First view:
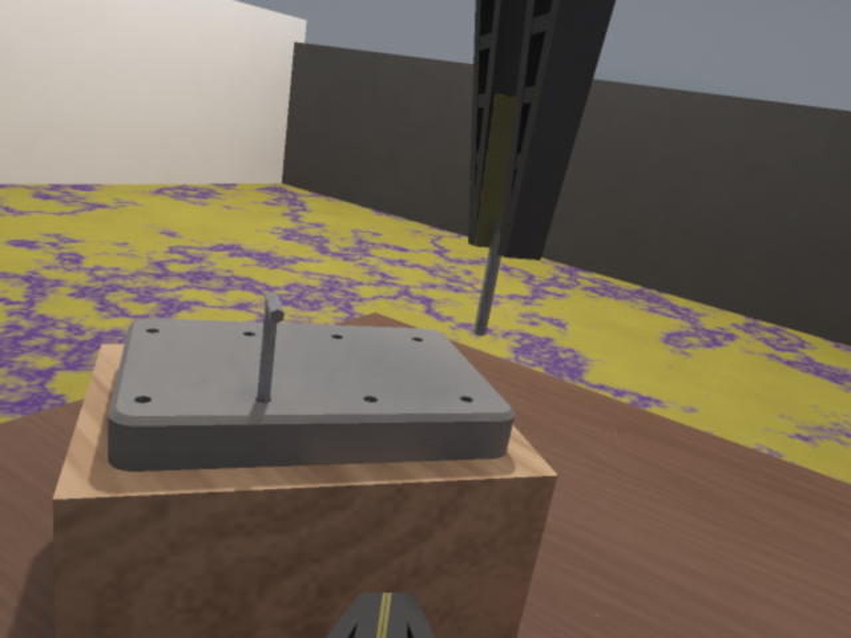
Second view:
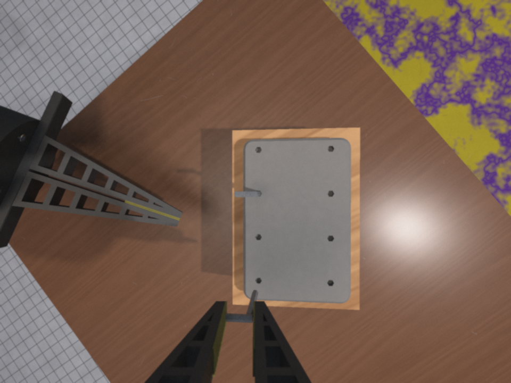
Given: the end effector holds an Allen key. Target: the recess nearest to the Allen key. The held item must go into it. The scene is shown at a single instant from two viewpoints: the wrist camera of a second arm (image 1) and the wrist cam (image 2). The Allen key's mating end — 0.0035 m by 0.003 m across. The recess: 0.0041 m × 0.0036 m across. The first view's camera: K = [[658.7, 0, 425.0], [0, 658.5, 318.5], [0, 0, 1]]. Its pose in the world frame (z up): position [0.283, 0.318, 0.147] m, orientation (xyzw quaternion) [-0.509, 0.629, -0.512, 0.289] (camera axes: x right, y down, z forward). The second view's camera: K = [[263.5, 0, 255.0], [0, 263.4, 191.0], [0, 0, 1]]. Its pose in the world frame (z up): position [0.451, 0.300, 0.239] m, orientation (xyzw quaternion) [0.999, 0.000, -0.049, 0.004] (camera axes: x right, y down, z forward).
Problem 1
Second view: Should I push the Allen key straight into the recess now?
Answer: Yes. It's lined up and straight, so push it straight in.
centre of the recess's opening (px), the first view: (466,399)
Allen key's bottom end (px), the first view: (479,334)
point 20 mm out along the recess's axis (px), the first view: (479,333)
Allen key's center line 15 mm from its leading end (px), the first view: (489,281)
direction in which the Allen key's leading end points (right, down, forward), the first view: [-0.16, 0.94, 0.31]
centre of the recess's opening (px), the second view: (258,280)
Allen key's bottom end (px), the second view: (255,292)
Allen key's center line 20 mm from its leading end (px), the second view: (251,308)
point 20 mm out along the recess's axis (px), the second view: (255,292)
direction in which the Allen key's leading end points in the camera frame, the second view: [0.10, -0.01, 1.00]
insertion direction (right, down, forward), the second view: [0.10, -0.01, 1.00]
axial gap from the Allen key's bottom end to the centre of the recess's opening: 19.6 mm
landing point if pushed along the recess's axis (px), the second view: (258,280)
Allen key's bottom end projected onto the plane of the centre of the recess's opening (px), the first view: (466,399)
